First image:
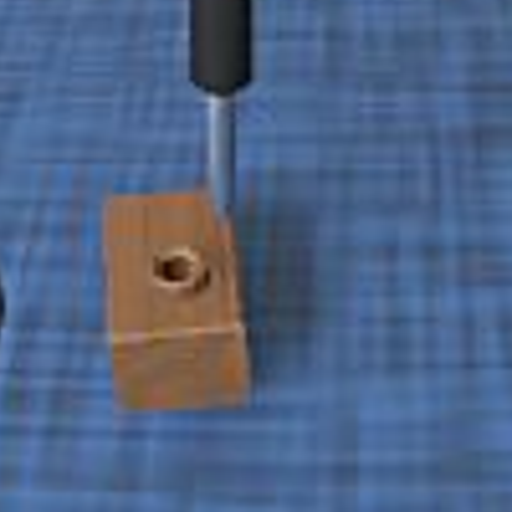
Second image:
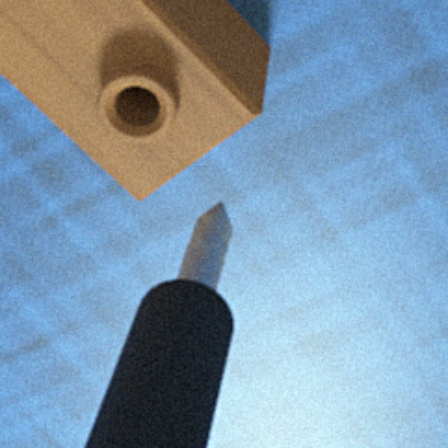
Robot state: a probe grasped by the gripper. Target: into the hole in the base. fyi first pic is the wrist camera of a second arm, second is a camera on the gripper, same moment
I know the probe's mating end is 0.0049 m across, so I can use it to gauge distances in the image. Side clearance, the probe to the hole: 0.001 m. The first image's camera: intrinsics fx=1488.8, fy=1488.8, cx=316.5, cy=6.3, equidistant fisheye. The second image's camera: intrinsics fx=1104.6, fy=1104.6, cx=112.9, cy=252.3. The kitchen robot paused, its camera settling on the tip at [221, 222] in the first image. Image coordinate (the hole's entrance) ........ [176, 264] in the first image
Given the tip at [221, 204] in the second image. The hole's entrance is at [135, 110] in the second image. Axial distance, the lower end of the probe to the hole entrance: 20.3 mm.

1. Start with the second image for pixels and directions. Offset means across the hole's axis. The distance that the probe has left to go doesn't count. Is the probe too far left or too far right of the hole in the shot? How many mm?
Right, 15 mm
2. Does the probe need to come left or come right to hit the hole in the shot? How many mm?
Left, 15 mm
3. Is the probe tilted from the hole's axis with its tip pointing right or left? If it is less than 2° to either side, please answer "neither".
Right
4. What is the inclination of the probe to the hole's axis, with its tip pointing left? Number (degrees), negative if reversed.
-4
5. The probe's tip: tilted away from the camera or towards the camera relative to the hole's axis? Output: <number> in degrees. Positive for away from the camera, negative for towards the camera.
9
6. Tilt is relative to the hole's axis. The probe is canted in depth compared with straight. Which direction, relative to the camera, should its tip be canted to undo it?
Toward the camera
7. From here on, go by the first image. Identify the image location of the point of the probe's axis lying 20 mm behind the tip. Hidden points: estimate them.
[221, 127]
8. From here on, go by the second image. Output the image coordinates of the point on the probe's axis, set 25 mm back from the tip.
[192, 299]
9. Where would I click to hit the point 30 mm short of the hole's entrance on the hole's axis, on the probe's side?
[98, 229]
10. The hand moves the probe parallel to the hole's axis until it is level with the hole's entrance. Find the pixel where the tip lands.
[234, 125]
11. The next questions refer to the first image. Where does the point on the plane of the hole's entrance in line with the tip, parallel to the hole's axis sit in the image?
[230, 300]
